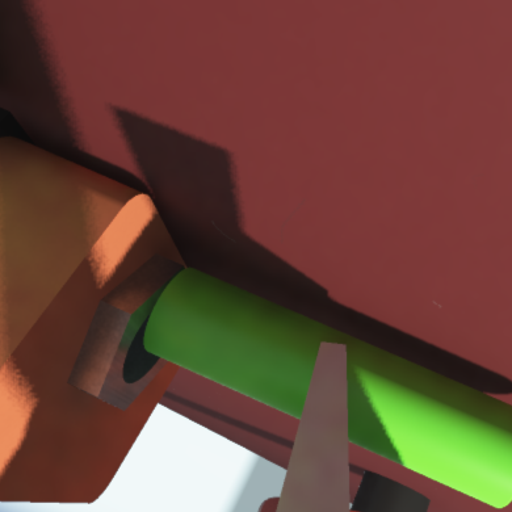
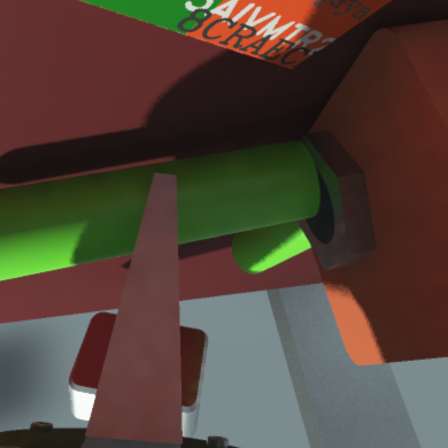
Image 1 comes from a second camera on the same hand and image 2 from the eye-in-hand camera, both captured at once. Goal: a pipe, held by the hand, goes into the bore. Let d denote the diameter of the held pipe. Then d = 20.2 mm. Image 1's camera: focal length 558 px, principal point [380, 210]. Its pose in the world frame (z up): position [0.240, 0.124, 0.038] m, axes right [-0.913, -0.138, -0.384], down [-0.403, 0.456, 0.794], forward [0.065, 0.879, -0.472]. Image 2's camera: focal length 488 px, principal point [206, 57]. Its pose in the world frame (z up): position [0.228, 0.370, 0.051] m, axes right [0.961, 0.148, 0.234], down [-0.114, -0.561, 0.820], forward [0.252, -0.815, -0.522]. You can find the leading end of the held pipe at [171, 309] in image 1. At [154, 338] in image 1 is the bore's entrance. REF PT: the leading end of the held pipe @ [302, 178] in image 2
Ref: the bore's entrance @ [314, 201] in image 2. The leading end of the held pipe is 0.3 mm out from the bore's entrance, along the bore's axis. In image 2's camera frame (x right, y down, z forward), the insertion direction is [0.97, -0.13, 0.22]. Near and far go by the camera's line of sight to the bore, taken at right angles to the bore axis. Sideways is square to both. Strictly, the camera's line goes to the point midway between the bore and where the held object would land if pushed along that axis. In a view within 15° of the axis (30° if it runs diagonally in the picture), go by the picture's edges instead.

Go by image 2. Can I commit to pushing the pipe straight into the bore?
No. Move the pipe 6.4 mm toward the bottom of the picture and 3.2 mm to the near side. Then guide it straight in.
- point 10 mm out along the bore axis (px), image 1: [194, 357]
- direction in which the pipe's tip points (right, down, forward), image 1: [-0.92, -0.38, 0.08]
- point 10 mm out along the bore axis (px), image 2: [278, 209]
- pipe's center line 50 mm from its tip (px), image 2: [113, 212]
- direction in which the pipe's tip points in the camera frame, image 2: [0.97, -0.11, 0.22]
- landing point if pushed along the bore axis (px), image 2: [303, 177]
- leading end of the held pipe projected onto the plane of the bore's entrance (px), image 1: [170, 308]
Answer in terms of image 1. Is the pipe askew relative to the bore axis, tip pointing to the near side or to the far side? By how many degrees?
near side, 1 degree
